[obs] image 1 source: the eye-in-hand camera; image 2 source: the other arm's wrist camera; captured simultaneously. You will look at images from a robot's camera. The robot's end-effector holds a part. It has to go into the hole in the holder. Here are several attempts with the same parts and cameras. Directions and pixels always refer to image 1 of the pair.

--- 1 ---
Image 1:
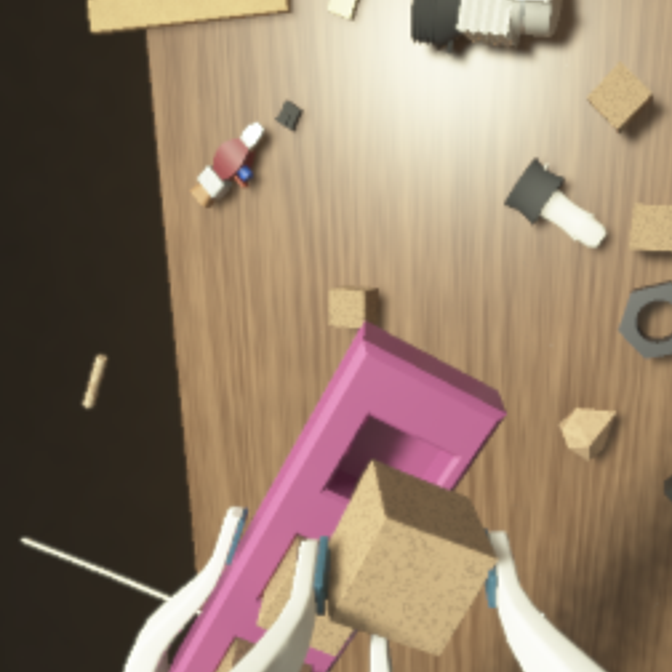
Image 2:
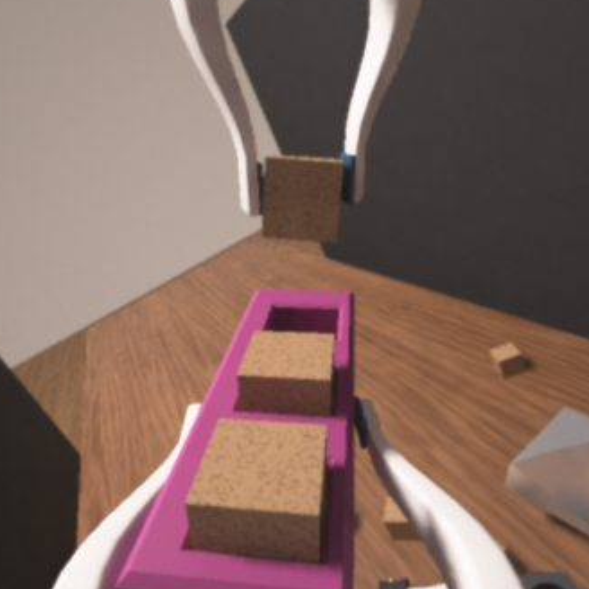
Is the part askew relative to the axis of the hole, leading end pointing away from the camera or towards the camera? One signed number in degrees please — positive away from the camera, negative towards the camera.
4
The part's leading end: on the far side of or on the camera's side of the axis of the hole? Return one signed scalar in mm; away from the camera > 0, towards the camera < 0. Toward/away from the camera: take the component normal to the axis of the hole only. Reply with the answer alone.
-5.5
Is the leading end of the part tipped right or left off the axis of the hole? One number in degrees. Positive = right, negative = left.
-7
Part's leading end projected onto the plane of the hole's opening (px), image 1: (395, 456)

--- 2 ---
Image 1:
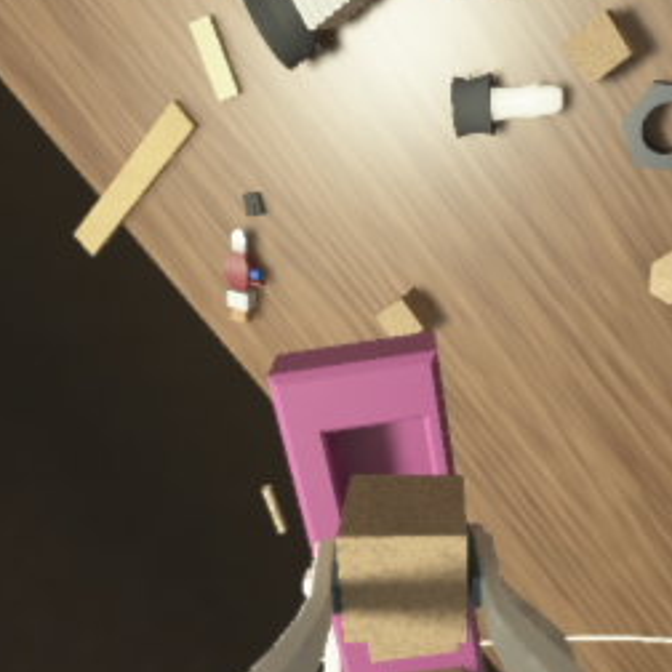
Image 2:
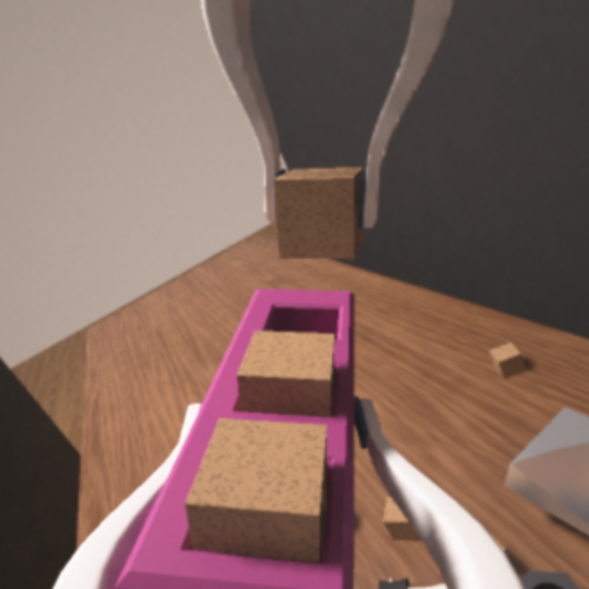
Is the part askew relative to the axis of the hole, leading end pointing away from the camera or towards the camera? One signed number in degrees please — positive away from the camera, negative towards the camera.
2
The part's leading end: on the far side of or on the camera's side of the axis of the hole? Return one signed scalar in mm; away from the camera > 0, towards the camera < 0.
-1.8
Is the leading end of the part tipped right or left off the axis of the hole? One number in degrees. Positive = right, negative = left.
3
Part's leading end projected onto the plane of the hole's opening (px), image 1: (407, 464)
